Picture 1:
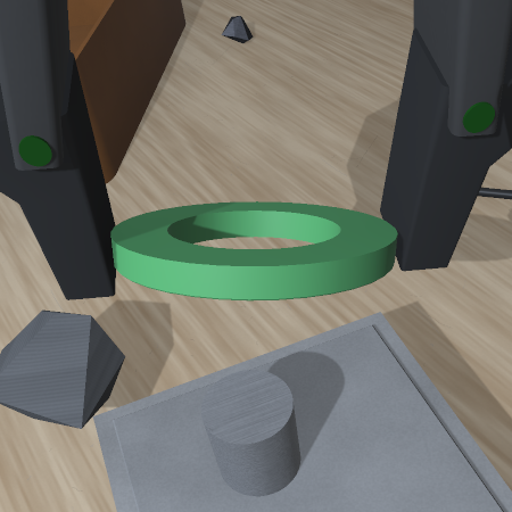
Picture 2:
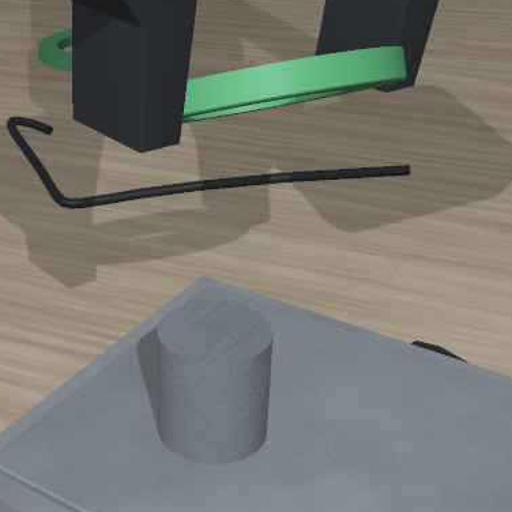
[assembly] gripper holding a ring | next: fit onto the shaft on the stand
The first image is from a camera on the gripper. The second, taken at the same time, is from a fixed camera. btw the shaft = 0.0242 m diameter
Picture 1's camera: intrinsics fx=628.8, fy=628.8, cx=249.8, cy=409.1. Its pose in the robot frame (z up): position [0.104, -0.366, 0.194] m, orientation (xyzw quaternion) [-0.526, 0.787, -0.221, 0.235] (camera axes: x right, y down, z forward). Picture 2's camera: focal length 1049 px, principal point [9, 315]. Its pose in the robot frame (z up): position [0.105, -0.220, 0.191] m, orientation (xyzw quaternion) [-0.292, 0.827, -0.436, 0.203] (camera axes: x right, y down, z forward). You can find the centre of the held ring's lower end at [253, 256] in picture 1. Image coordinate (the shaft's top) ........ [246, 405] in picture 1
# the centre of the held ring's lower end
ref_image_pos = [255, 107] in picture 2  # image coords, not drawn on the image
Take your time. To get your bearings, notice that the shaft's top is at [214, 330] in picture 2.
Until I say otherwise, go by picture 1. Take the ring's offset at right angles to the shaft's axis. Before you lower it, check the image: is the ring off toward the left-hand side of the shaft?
No
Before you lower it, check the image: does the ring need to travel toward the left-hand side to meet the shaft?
Yes
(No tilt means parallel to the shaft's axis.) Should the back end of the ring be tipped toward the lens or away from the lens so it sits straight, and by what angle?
Toward the lens, 24°
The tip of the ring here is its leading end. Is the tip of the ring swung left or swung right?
It's swung left.
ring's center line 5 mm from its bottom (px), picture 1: [253, 231]
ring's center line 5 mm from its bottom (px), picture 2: [251, 80]
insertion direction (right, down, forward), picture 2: [0.08, 0.84, 0.54]
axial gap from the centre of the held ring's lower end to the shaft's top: 48.0 mm
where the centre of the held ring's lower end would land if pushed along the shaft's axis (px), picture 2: [245, 317]
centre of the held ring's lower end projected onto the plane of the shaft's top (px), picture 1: [278, 402]
